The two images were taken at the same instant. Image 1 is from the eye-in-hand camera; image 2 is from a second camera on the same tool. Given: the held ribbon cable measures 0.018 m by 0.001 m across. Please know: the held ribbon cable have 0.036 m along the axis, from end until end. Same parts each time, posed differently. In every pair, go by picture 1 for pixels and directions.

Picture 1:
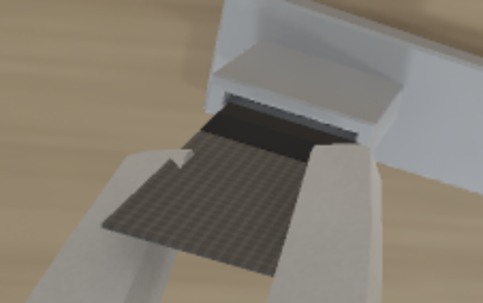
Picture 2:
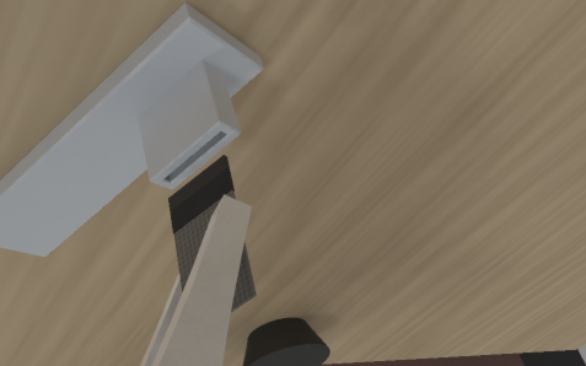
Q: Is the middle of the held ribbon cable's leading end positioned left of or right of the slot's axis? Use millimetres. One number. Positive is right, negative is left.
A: 2
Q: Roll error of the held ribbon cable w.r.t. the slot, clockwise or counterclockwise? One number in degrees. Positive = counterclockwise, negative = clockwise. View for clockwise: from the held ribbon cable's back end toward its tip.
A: -1
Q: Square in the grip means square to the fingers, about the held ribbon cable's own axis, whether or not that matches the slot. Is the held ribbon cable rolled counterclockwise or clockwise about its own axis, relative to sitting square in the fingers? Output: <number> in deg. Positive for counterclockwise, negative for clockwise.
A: -22
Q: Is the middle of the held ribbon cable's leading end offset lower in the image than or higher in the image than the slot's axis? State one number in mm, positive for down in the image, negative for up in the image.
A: 0
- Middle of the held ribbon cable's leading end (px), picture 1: [294, 125]
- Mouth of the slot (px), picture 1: [289, 118]
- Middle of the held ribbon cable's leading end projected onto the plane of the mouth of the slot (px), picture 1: [303, 116]
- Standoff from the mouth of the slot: 4 mm

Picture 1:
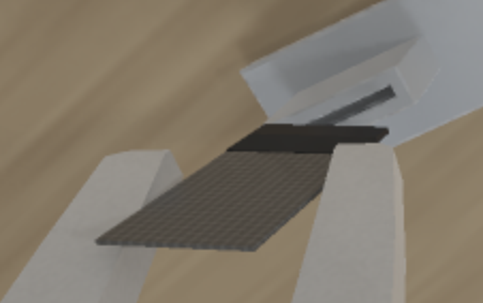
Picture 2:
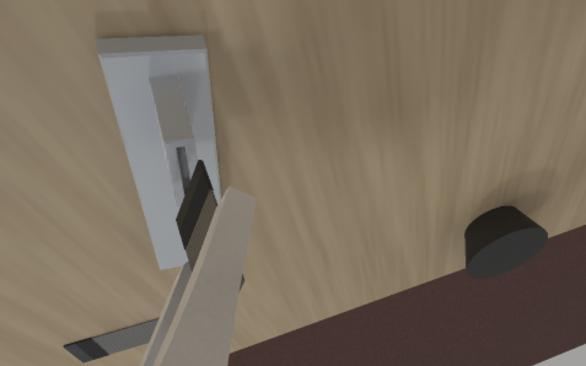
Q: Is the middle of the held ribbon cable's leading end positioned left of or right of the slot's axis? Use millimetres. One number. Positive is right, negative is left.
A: 0
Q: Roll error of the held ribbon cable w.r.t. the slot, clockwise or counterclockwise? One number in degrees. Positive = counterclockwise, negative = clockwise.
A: -23
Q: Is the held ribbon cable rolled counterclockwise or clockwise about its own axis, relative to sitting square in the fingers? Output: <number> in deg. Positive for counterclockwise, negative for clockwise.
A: 0
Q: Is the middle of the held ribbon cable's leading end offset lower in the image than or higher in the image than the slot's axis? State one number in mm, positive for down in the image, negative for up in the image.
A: 0
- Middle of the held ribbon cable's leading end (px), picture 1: [326, 128]
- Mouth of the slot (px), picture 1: [334, 118]
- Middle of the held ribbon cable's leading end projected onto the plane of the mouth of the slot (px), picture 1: [335, 118]
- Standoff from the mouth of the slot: 4 mm
